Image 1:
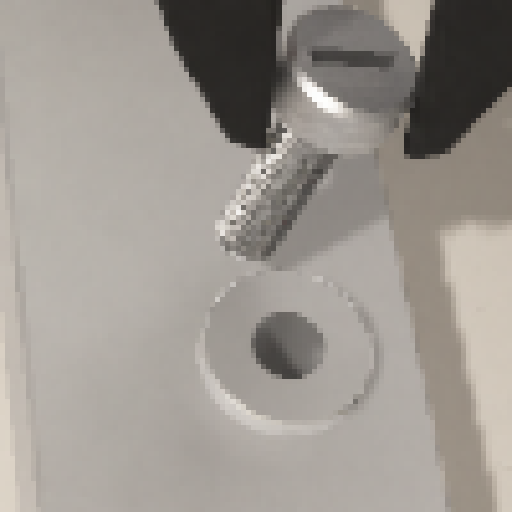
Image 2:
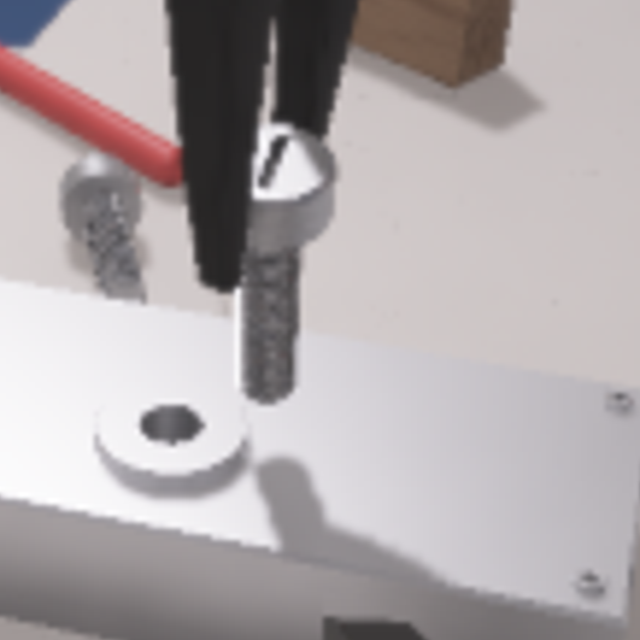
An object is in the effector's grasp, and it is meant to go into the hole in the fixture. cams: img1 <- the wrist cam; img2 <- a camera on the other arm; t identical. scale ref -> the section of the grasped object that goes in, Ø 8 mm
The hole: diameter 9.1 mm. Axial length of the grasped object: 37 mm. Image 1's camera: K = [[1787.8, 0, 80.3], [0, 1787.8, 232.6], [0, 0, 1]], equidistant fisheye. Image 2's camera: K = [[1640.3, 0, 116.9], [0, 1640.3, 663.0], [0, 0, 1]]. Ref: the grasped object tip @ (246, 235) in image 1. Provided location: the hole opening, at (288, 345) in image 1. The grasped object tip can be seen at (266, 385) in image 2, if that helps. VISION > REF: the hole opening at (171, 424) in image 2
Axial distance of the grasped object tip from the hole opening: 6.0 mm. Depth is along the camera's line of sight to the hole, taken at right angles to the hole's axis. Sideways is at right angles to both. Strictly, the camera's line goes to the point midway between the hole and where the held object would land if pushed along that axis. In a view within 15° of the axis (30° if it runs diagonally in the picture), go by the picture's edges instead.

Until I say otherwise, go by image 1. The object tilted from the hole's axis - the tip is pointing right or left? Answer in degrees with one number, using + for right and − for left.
-8
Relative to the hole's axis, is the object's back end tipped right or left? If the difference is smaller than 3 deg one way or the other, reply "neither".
Right
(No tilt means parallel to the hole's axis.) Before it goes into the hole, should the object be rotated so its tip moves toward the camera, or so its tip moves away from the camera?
It should be rotated so its tip moves away from the camera.
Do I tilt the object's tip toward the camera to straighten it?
No.
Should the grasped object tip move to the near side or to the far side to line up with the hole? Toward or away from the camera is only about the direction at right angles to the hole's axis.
Near side
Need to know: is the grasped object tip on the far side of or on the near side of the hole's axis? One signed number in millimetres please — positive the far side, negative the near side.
8.8
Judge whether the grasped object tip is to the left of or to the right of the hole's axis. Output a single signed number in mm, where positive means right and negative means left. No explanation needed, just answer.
-9.6
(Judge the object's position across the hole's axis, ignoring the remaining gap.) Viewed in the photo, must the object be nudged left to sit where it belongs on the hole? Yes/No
No
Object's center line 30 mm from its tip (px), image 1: (333, 96)
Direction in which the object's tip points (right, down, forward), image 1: [-0.24, 0.51, 0.83]
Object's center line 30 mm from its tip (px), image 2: (271, 209)
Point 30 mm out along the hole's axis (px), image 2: (174, 235)
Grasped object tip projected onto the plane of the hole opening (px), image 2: (264, 420)
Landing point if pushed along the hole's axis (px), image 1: (238, 259)
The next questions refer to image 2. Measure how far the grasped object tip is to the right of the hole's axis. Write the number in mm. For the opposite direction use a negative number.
12.9
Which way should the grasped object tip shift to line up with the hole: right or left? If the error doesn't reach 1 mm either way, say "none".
Left
